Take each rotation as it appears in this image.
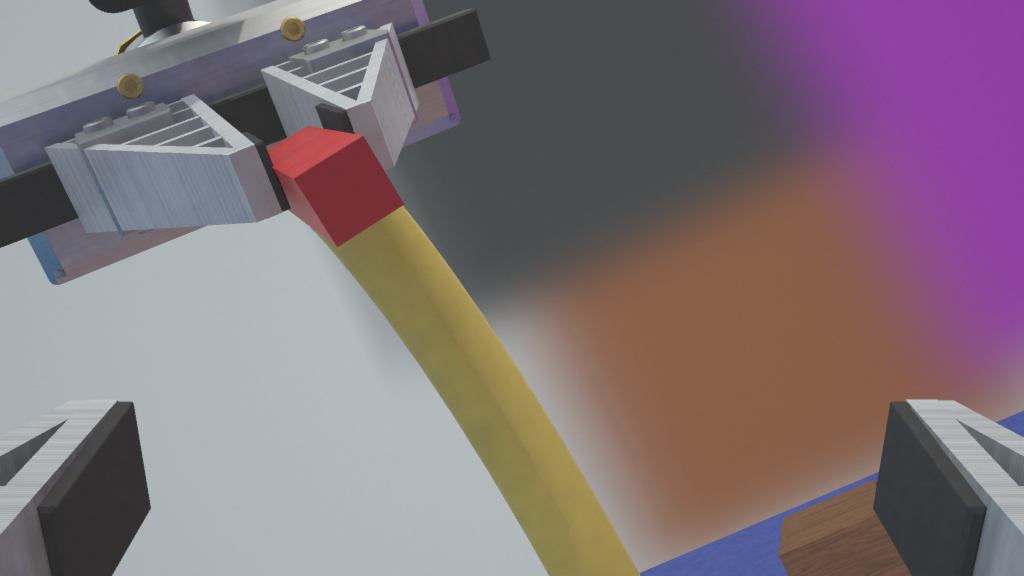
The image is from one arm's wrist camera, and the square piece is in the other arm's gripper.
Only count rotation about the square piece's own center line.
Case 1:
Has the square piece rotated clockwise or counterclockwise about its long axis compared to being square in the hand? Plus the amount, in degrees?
counterclockwise, 10°

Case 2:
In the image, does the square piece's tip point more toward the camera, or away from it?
toward

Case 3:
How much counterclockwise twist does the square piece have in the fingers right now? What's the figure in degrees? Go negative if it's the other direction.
10
